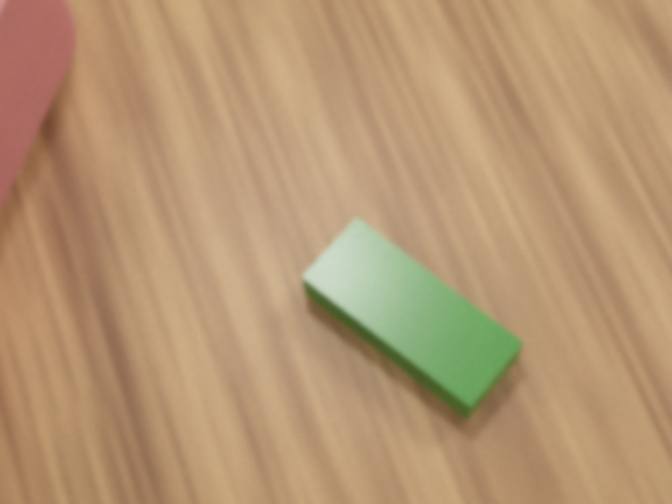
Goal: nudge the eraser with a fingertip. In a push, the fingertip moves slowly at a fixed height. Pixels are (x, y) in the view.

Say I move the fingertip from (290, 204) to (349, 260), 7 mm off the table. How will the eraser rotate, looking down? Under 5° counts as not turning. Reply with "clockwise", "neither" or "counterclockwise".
neither
